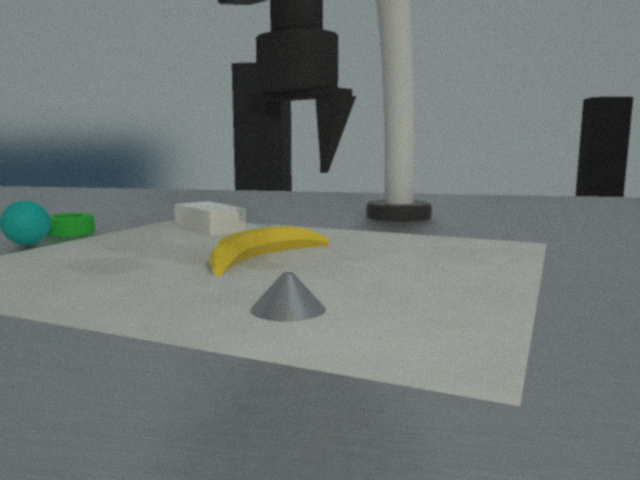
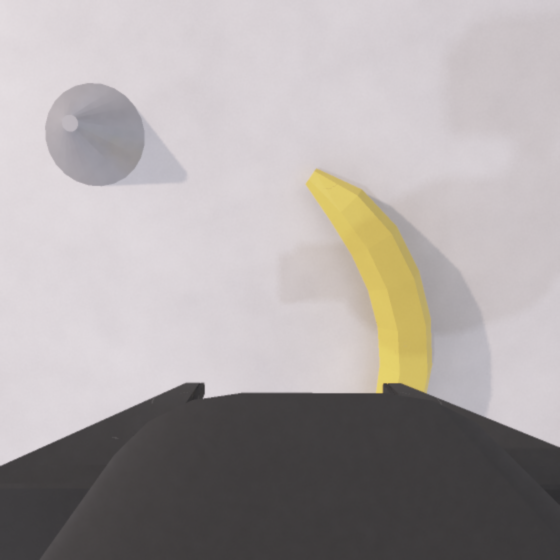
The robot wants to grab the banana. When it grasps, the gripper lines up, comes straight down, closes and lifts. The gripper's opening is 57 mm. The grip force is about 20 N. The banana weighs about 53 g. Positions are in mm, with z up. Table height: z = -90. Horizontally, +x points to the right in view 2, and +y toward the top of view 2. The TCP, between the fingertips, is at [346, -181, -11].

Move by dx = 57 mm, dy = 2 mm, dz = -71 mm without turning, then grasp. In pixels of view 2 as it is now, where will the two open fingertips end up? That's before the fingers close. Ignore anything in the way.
[345, 326] and [459, 326]

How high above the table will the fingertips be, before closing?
8 mm

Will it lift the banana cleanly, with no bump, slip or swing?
Yes.
